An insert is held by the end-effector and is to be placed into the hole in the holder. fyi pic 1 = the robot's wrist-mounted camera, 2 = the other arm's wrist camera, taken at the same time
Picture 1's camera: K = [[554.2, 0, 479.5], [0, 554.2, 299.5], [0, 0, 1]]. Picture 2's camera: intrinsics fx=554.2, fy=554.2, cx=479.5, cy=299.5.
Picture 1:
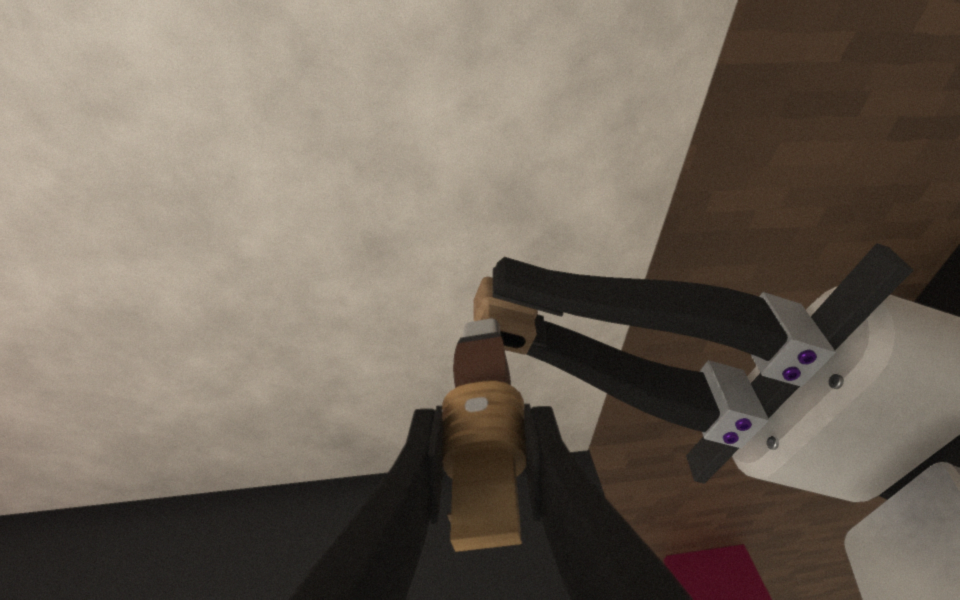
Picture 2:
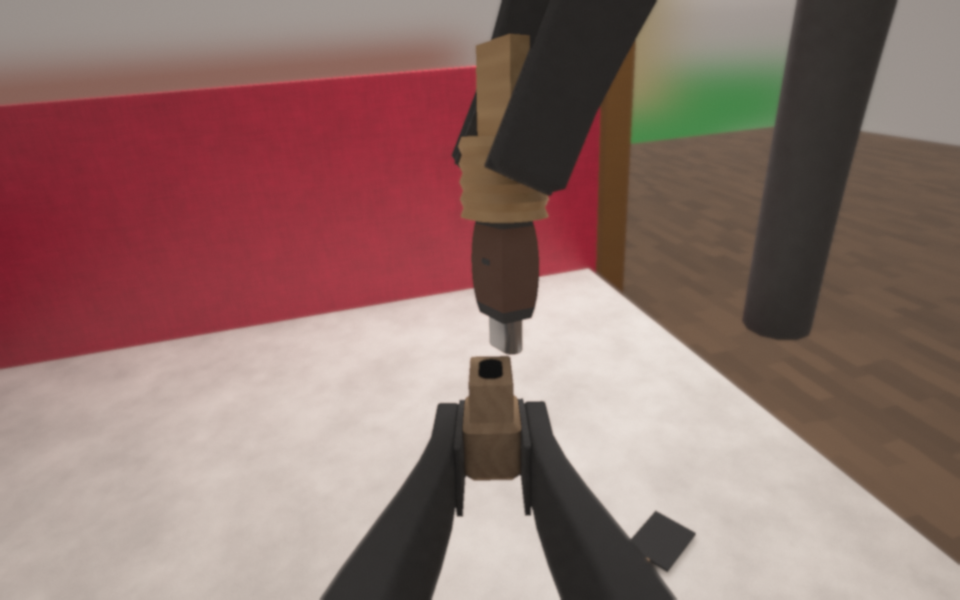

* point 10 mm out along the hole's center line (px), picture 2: (489,327)
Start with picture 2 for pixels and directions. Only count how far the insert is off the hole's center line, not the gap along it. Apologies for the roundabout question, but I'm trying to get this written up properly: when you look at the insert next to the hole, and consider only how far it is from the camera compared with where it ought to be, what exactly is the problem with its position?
It's too far from the camera
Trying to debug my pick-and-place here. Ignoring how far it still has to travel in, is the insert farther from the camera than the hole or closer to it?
Farther
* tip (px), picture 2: (505,347)
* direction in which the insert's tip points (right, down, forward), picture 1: [-0.01, -0.61, 0.79]
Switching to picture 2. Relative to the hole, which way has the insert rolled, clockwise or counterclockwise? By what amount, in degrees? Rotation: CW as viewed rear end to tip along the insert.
counterclockwise, 30 degrees
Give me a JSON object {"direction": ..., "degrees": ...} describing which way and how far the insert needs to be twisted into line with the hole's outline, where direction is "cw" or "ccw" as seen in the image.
{"direction": "cw", "degrees": 30}
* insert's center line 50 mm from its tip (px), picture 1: (484,465)
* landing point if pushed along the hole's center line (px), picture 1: (481,323)
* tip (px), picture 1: (481,326)
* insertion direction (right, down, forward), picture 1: [-0.02, -0.61, 0.79]
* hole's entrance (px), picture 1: (507,339)
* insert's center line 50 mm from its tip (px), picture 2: (502,133)
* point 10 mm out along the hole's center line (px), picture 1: (509,362)
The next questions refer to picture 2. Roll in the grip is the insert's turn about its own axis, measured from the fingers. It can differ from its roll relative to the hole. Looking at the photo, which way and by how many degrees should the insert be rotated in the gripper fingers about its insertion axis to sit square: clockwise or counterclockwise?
clockwise, 10°
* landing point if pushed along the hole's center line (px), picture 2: (505,352)
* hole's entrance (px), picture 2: (490,368)
